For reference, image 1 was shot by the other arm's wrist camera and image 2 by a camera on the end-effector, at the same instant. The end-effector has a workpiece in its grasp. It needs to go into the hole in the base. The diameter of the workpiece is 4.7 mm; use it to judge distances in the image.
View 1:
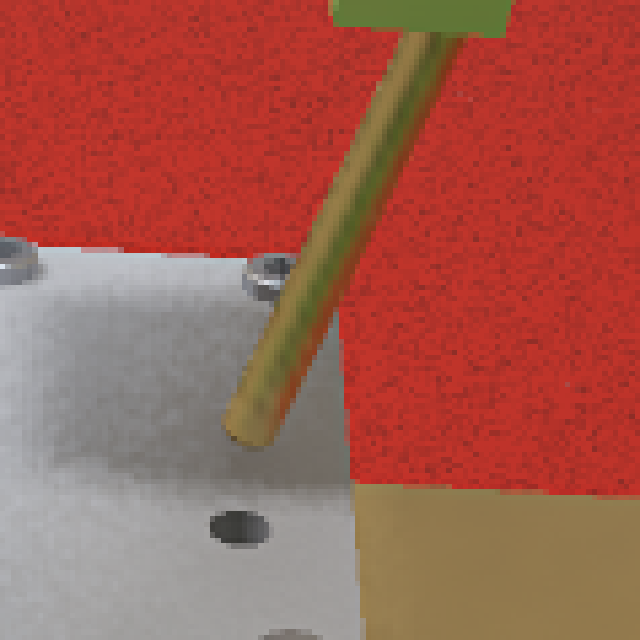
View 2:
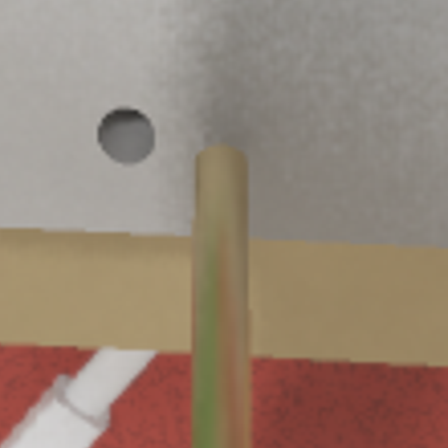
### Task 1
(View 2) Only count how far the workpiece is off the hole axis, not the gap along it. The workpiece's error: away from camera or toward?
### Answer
Toward the camera.

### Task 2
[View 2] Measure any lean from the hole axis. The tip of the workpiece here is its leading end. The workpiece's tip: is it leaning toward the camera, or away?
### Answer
toward

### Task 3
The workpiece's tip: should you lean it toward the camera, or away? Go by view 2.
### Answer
away

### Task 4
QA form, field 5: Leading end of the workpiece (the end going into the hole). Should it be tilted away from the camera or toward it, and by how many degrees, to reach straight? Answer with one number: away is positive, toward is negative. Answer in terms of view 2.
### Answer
18°

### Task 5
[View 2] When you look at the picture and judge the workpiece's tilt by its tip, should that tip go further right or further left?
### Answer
The tip should go further right.

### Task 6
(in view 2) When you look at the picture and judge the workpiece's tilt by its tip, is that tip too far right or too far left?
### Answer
The tip is too far left.

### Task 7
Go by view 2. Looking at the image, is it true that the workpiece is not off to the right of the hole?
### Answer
No
